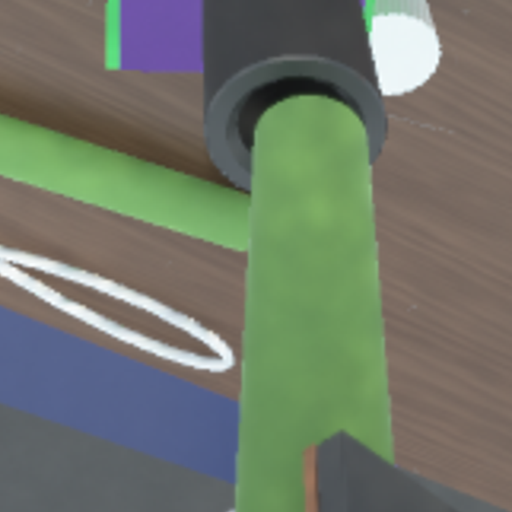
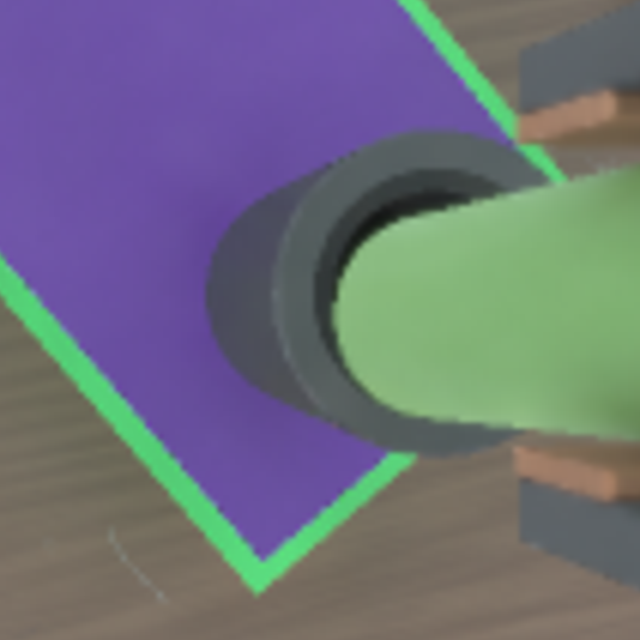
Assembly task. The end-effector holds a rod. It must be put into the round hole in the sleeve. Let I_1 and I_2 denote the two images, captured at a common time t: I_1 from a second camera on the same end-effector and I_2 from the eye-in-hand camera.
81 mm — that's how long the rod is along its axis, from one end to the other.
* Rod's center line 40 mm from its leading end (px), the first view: (314, 415)
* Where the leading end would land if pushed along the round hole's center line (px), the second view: (426, 316)
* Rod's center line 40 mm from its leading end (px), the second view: (620, 304)
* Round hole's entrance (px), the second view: (438, 293)
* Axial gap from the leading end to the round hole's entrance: 0.6 mm
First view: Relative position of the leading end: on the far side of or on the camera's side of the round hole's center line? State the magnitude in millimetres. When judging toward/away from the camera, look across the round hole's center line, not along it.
Camera's side, 0.4 mm
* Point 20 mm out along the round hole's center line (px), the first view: (310, 259)
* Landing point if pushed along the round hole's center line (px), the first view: (309, 128)
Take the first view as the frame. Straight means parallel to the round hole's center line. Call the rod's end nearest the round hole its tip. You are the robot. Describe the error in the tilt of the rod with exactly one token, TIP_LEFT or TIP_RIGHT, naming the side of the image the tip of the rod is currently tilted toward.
TIP_RIGHT
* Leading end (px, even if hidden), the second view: (427, 316)
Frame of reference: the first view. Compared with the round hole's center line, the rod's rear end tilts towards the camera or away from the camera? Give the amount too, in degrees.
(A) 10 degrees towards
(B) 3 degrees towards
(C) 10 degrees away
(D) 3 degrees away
B
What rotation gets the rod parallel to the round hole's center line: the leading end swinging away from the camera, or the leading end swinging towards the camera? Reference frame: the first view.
Towards
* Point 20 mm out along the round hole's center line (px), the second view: (493, 293)
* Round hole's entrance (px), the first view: (295, 132)
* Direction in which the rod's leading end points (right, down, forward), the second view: [-0.29, 0.02, 0.96]
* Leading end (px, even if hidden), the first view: (310, 131)
